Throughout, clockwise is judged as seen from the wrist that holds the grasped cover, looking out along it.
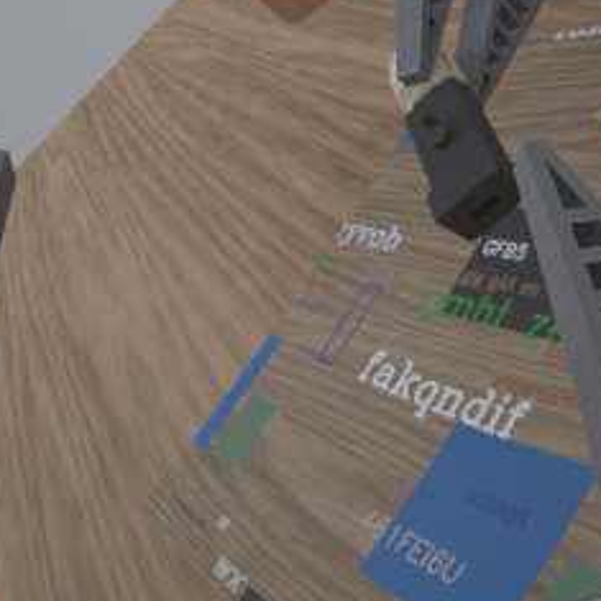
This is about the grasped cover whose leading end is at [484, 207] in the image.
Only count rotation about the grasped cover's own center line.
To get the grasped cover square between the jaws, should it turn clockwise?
No

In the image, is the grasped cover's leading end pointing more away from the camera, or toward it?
Toward

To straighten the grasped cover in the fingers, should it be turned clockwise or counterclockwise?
Counterclockwise
